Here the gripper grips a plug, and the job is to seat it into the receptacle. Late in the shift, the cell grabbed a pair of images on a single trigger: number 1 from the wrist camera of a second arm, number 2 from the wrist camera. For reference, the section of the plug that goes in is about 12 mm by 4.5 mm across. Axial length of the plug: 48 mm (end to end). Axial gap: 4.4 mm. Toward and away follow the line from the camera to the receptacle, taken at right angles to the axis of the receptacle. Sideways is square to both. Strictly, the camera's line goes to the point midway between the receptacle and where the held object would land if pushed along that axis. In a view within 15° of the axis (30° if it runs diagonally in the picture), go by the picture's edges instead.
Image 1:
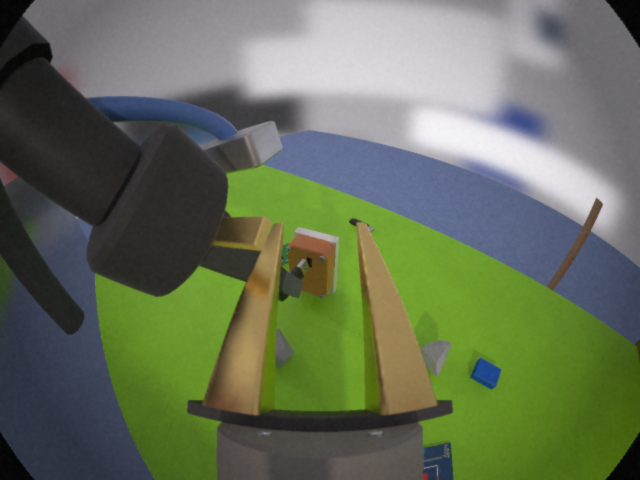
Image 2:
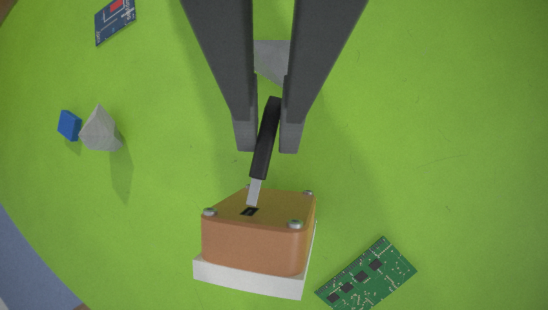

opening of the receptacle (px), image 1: [309, 262]
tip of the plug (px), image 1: [306, 263]
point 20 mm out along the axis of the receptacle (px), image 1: [300, 274]
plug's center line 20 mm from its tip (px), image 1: [295, 276]
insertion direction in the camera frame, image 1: [0.41, -0.56, 0.73]
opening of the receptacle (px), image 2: [249, 211]
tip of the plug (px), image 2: [251, 203]
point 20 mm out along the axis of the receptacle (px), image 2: [251, 168]
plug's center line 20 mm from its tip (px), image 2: [261, 160]
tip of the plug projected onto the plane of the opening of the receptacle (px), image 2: [251, 213]
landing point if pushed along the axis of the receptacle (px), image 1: [308, 260]
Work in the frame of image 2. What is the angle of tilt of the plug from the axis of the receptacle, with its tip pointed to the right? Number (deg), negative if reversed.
-10
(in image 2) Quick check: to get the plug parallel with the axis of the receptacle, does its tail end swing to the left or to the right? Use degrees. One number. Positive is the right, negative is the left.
-10
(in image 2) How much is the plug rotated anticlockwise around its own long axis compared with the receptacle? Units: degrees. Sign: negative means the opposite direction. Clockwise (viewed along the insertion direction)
13
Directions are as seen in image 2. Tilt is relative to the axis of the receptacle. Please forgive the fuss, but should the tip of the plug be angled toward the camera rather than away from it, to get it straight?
No
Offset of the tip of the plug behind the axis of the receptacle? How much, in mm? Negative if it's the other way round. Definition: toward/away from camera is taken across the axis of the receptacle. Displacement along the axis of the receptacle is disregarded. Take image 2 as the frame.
-2.6
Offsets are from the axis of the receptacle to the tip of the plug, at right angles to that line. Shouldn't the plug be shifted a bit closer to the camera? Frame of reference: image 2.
No
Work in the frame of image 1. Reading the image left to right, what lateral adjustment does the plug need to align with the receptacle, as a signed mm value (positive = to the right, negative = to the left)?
+2.2 mm
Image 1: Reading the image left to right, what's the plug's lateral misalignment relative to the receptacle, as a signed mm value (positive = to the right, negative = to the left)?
-2.2 mm
